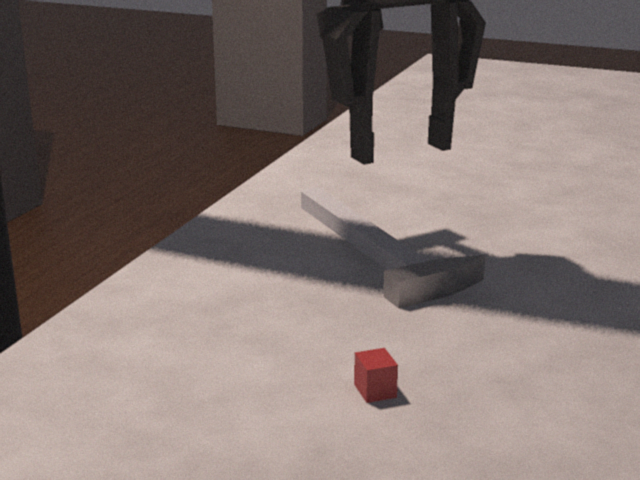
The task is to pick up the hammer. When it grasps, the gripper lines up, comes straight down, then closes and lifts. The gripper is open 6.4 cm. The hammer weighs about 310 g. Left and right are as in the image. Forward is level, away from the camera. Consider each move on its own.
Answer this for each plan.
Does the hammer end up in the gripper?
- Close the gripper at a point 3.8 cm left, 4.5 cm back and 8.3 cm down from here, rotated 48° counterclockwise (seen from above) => No.
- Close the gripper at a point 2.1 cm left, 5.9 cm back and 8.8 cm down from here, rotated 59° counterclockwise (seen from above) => No.
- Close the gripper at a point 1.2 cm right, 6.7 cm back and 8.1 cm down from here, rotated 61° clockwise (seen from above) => Yes.
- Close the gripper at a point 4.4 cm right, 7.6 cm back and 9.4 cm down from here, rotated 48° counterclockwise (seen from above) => No.
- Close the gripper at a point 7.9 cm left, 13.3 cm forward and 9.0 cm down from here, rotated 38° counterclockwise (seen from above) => No.
